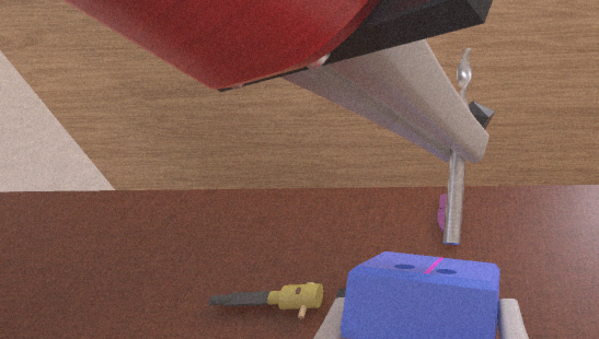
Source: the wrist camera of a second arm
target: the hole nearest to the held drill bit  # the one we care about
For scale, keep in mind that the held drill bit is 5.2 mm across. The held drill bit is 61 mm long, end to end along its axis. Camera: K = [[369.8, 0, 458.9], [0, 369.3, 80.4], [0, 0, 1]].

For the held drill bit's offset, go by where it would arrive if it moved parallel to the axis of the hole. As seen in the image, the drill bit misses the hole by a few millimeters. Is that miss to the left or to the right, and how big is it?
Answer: To the right, 0.8 mm
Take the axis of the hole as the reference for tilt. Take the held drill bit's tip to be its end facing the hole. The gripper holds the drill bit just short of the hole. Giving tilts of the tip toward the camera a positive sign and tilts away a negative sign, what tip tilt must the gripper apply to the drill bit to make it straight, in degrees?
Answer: -4°
